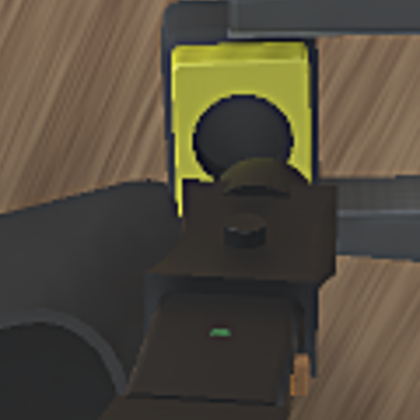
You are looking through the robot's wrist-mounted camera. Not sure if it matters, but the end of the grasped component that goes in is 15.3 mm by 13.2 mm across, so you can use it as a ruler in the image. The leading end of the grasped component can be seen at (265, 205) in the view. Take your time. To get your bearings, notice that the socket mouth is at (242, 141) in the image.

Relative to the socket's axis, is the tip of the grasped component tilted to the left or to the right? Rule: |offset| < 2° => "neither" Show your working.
Tip at (265, 205)
50 mm back along its center line: (206, 412)
If it were straight, that would be at (282, 413)
The difference has a component of 75.4 px to the left
At about 10.23 px/mm, that's 75.4 / 10.23 = 7.4 mm
Its back end leans asin(7.4 / 50) = 9° that way, so its tip points to the right
Answer: Right
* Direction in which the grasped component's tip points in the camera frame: [0.13, -0.44, 0.89]
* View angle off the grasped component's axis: 25°
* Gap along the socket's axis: 24.2 mm
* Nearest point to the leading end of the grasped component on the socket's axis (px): (247, 216)
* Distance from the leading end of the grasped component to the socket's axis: 2.6 mm
